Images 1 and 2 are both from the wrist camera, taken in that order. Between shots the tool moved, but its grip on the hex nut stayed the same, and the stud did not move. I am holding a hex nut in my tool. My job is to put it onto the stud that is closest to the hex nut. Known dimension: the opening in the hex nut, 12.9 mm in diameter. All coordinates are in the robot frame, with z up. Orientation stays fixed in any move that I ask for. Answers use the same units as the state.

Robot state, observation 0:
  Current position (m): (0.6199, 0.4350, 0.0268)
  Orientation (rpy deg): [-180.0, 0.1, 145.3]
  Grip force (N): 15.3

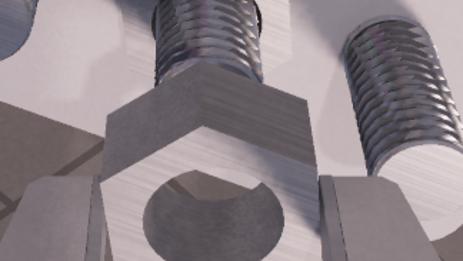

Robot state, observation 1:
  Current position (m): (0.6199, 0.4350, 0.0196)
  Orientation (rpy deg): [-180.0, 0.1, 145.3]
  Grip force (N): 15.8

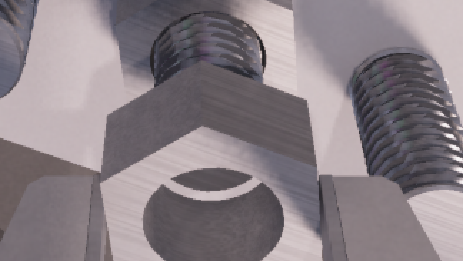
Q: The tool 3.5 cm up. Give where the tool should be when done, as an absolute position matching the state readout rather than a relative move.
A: (0.6199, 0.4350, 0.0546)

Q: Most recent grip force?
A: 15.8 N
